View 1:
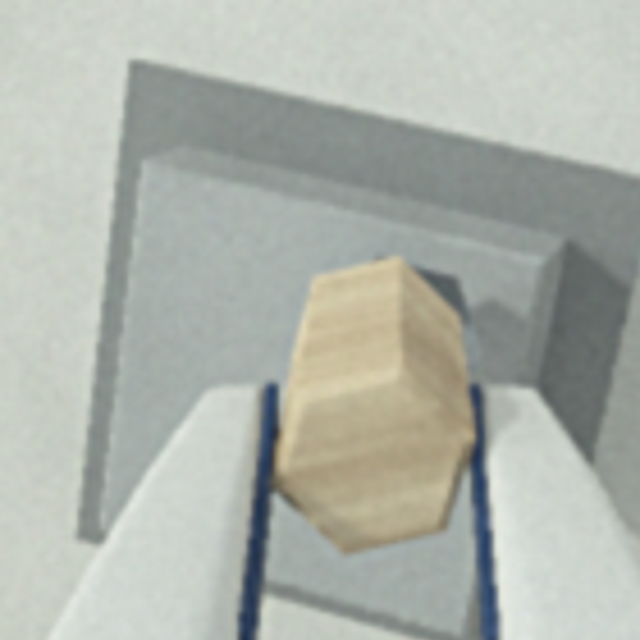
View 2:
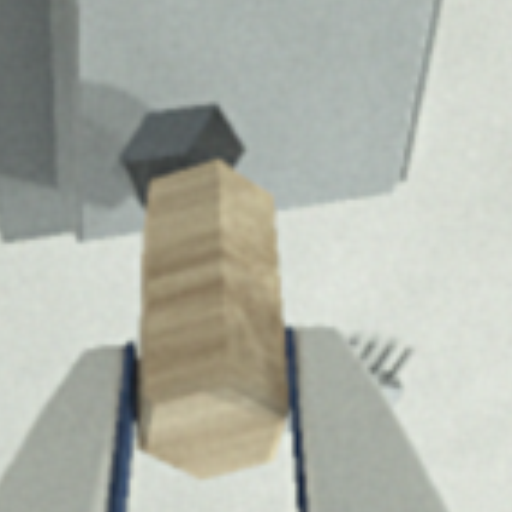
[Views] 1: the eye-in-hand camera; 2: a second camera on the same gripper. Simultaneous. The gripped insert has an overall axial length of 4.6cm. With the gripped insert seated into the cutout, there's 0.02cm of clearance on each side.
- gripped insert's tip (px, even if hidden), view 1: (375, 334)
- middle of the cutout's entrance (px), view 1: (404, 336)
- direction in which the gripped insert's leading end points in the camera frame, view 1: [-0.02, -0.36, 0.93]
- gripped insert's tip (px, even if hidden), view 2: (207, 211)
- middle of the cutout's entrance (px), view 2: (180, 159)
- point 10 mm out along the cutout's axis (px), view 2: (198, 197)
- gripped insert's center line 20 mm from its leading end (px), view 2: (209, 299)
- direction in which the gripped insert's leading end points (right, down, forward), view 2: [-0.04, -0.73, 0.68]
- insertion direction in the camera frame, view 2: [-0.32, -0.70, 0.63]
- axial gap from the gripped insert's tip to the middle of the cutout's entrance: 11 mm
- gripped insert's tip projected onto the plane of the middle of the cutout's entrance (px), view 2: (187, 171)
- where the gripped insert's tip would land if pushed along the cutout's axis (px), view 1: (398, 315)
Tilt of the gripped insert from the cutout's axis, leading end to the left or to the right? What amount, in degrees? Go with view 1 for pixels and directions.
16.4° left
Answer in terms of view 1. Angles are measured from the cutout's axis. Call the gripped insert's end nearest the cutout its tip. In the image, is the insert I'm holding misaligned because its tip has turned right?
No
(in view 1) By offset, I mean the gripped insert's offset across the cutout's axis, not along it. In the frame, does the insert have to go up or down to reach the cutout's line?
It has to go down in the frame.
